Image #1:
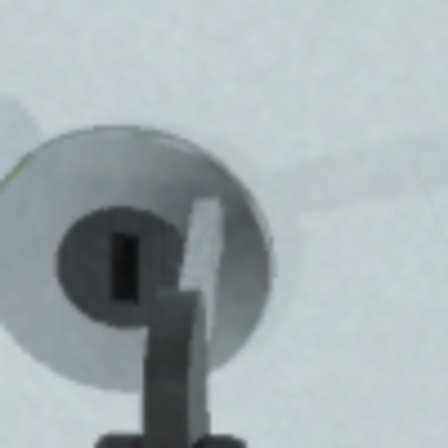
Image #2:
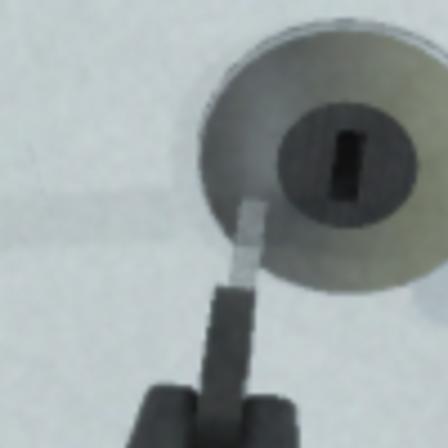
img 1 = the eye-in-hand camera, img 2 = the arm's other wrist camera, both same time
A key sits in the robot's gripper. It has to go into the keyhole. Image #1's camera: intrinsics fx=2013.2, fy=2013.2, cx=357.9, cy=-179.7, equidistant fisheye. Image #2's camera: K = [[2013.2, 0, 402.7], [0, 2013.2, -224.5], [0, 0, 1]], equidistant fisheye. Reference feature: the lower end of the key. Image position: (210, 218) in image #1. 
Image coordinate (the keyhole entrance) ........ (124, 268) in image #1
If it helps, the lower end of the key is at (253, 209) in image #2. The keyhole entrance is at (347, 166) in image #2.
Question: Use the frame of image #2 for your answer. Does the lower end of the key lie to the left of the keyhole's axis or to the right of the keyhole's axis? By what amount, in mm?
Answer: left, 7.9 mm
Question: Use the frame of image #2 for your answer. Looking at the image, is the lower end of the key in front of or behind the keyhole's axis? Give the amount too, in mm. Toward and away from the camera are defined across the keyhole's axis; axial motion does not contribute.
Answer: behind, 5.2 mm
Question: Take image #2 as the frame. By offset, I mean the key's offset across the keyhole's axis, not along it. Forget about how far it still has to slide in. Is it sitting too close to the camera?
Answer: No
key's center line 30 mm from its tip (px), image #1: (183, 391)
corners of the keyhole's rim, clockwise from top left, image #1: (109, 233), (139, 234), (139, 303), (110, 302)
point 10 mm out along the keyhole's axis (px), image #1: (112, 321)
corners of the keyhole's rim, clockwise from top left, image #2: (337, 128), (367, 132), (356, 203), (327, 199)
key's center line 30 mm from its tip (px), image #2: (227, 386)
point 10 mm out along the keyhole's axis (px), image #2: (344, 217)
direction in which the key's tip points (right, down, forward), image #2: [0.00, -0.25, 0.97]
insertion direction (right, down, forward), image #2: [0.00, -0.25, 0.97]
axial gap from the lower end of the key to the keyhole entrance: 0.2 mm
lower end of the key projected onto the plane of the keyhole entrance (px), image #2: (253, 208)
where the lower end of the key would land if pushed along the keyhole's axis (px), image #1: (210, 217)
